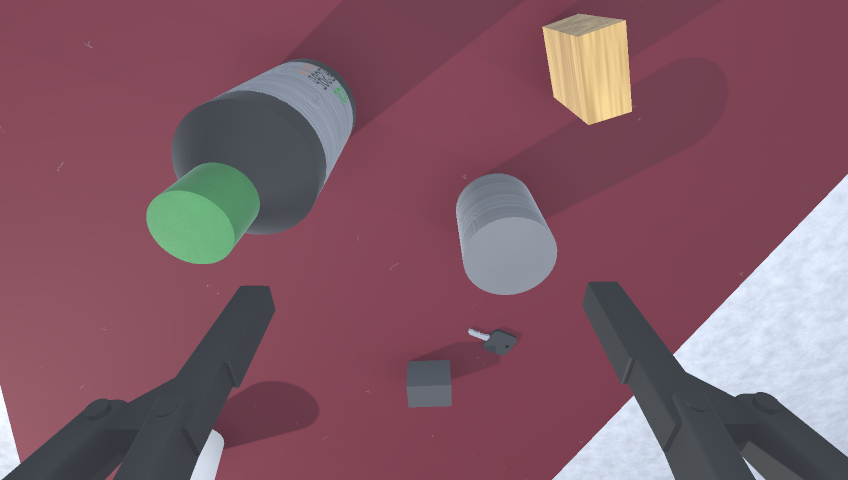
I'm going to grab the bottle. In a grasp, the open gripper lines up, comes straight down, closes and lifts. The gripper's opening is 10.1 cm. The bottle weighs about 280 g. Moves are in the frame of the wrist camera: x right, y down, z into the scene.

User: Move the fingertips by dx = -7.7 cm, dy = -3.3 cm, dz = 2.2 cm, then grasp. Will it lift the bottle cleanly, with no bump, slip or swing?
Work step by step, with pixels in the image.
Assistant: Open fingertips: [91, 203] and [356, 199]
Their height above the table: 14.1 cm
Way in: clear.
The fingers overlap it by 2.3 cm from their tips.
Width at the pads: 2.7 cm
Once gripped, the pads press on it head-on.
Weight: about 280 g
Center of mass: [279, 139], 0.1 cm horizontally from the middle of where it's gripped
The pads can hold that.
Answer: Yes
